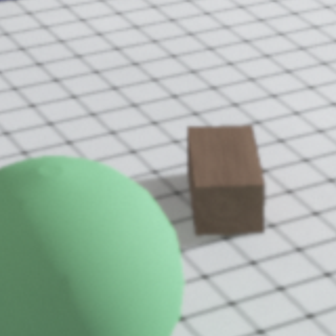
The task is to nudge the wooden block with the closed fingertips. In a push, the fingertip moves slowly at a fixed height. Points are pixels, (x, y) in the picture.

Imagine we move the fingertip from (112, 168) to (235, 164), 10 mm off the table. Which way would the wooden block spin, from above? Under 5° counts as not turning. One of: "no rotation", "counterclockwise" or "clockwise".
clockwise
